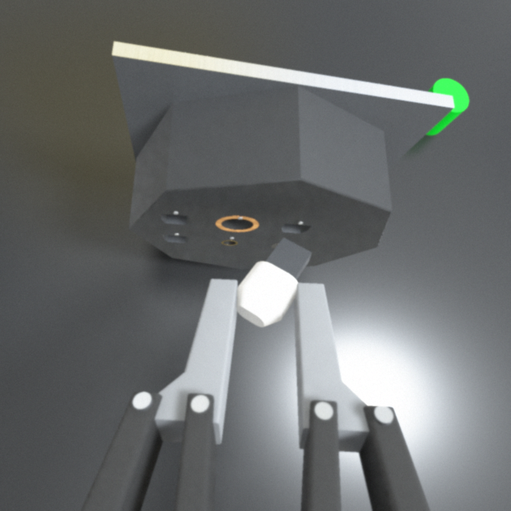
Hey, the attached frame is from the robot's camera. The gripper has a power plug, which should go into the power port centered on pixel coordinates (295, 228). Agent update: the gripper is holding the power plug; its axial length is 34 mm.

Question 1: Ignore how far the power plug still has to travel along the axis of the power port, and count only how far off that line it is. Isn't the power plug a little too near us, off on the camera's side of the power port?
Yes

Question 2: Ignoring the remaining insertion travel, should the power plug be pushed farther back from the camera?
Yes.

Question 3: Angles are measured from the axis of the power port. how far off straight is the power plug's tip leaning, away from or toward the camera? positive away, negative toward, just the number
+24°

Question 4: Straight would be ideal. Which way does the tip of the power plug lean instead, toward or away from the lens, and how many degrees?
Away from the lens, 24°

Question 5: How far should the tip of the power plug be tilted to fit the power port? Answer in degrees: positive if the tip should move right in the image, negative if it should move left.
-29°

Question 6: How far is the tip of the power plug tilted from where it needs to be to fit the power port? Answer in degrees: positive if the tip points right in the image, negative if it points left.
+29°

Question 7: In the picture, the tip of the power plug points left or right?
right

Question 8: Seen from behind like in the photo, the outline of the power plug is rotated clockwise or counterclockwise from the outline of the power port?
counterclockwise

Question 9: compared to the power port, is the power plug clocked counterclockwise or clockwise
counterclockwise
